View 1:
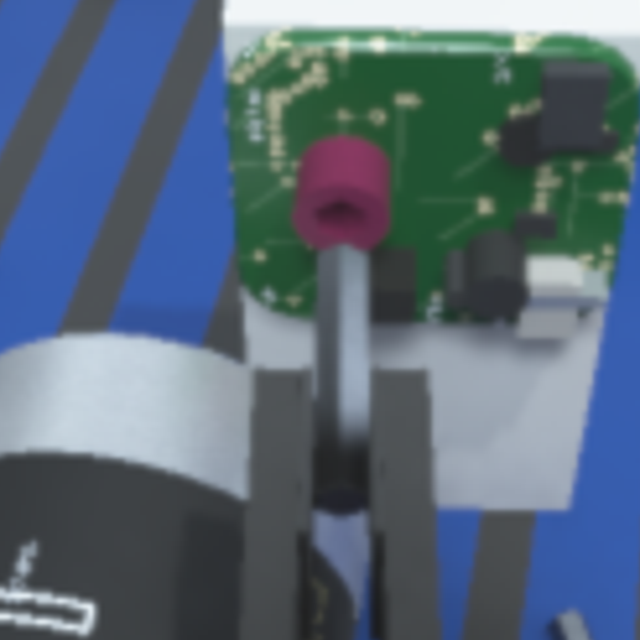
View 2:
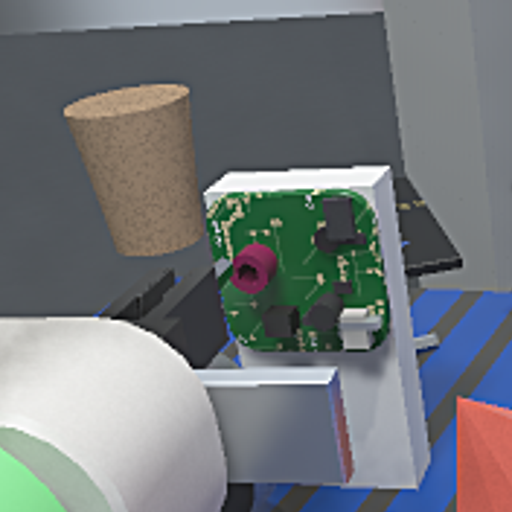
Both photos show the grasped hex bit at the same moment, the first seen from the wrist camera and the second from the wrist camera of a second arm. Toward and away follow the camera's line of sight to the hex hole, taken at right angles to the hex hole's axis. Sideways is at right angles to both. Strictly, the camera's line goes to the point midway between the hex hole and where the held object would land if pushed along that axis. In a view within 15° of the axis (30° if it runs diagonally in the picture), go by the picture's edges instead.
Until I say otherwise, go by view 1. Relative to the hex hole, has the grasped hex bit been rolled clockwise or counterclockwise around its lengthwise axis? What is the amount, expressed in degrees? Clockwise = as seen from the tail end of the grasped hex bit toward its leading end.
Hard to tell from this view: probably between 23 degrees clockwise and 10 degrees counterclockwise. A closer look or another angle would help.
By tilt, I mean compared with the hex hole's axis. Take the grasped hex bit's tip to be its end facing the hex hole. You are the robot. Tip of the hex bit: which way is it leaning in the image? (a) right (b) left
b
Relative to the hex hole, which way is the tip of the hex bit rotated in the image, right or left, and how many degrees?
Left, 2 degrees
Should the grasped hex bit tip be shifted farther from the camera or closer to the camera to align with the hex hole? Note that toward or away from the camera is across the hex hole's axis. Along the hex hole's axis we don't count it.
Farther
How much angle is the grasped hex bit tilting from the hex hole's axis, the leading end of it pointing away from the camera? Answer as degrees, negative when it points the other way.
1
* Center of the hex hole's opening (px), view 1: (340, 220)
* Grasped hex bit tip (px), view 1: (341, 261)
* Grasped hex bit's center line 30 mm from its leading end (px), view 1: (341, 493)
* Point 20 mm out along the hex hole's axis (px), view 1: (332, 354)
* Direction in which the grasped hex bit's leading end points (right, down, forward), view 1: [0.00, -0.68, 0.74]
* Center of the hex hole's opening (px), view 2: (247, 274)
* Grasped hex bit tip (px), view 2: (224, 268)
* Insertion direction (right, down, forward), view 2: [0.26, -0.48, 0.84]
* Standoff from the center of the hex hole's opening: 13 mm
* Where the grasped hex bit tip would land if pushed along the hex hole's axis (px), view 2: (244, 248)
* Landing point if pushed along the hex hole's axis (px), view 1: (347, 174)
